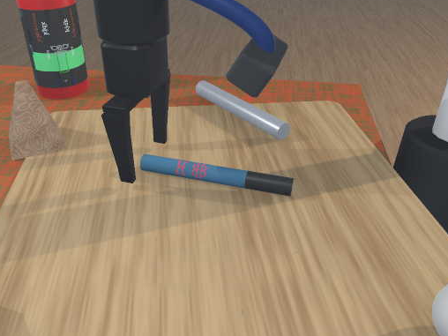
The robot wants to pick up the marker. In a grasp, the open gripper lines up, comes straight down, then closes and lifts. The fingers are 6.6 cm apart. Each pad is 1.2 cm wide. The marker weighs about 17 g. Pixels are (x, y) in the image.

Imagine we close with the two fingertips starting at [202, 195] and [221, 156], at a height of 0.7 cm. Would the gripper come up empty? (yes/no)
no
